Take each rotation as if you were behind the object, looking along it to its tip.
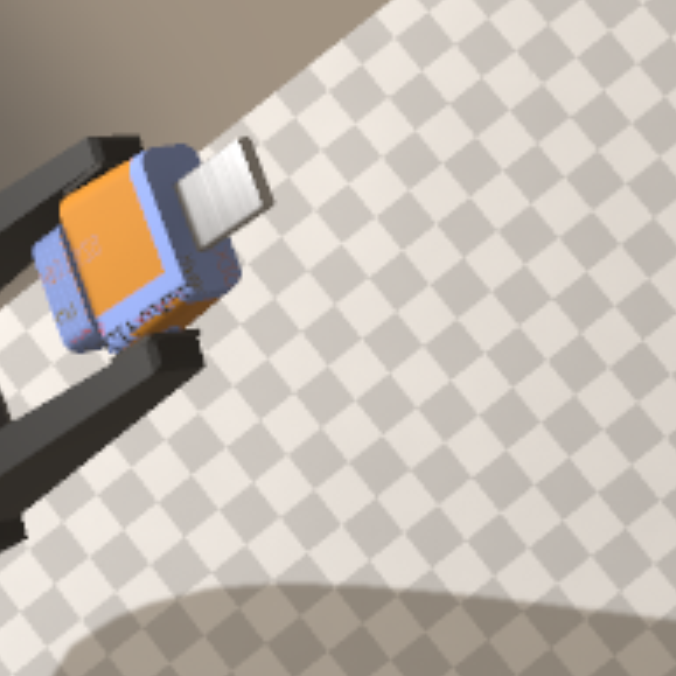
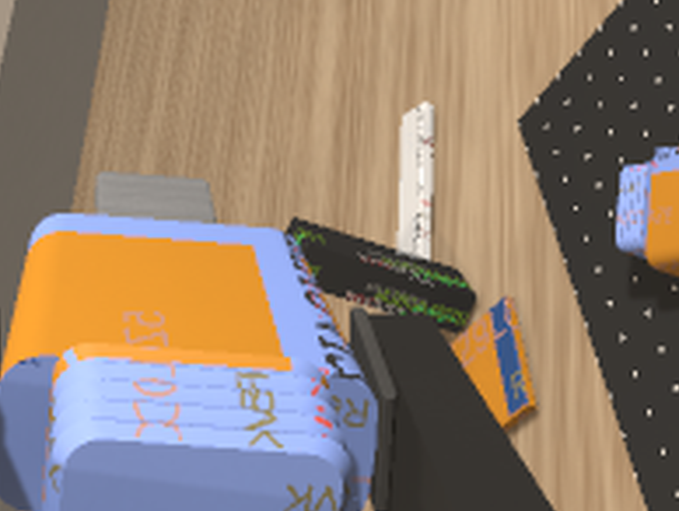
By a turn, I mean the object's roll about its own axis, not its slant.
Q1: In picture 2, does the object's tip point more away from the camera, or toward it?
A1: Away
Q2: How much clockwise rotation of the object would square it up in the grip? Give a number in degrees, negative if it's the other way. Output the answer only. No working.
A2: -5
